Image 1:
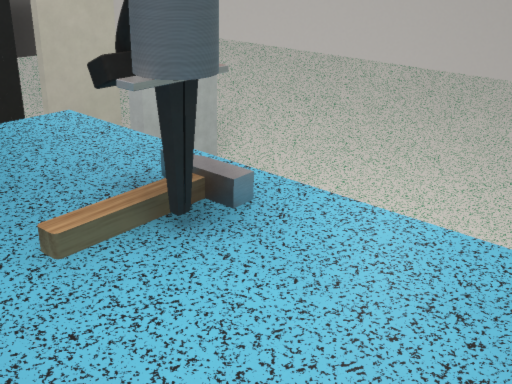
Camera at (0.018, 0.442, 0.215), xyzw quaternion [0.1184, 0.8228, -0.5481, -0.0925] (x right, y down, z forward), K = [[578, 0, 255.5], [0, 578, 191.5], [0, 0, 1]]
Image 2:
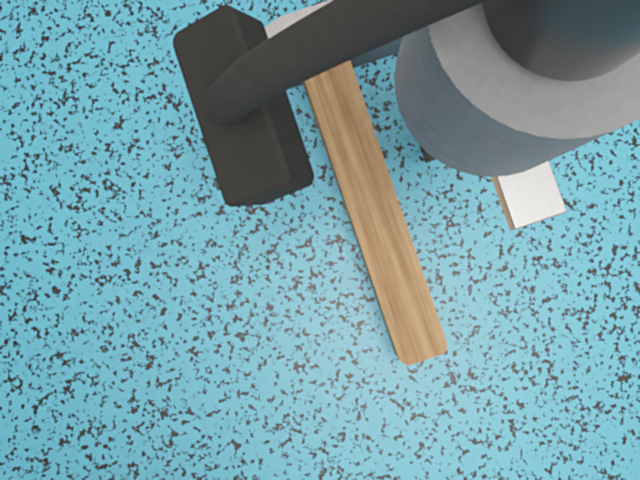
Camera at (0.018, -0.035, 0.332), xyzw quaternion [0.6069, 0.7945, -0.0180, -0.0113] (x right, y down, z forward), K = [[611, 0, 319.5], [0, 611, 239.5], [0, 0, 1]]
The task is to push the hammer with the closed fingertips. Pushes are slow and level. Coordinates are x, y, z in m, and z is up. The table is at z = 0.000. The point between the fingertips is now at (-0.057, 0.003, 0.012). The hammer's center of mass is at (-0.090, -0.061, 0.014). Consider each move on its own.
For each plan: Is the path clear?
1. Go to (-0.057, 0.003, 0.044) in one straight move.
Yes
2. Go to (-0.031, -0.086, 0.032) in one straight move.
No
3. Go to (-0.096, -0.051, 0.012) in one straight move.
No
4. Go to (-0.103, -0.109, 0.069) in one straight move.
Yes
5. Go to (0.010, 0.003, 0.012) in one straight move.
No
